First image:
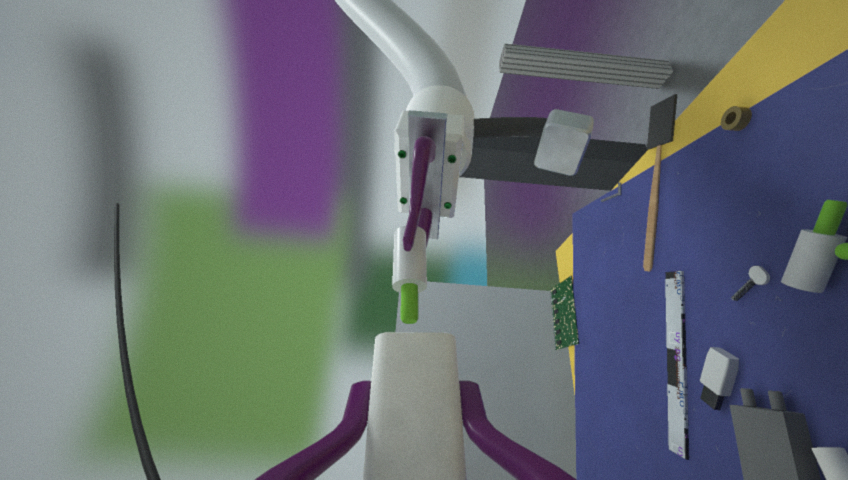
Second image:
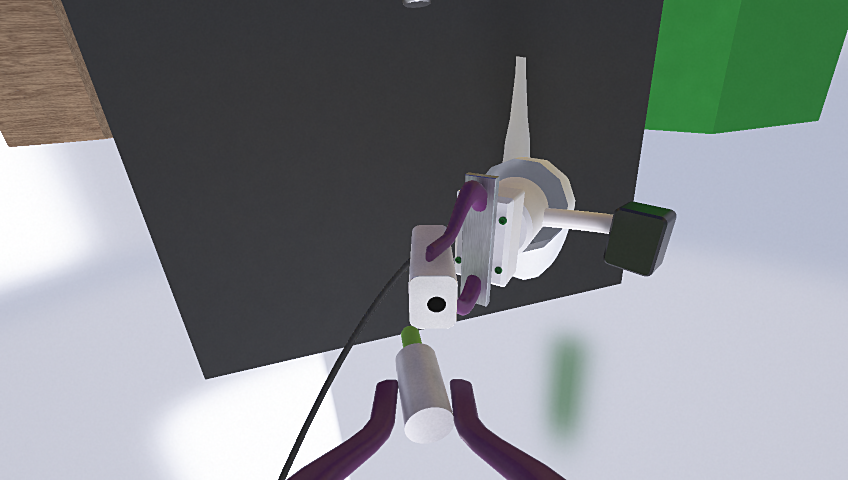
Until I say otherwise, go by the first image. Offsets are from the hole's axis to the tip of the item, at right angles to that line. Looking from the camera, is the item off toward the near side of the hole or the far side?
Far side
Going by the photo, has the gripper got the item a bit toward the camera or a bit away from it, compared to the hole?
A bit away from the camera, 12 mm.
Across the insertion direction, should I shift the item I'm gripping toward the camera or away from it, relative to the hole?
I should shift it toward the camera.
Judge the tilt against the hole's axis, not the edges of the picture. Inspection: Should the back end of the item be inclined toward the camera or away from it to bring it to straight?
The back end should be inclined 10° away from the camera.
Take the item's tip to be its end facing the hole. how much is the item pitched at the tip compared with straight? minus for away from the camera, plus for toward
-10°
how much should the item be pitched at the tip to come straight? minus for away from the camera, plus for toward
+10°
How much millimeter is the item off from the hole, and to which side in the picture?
2 mm to the left
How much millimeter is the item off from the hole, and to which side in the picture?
2 mm to the left
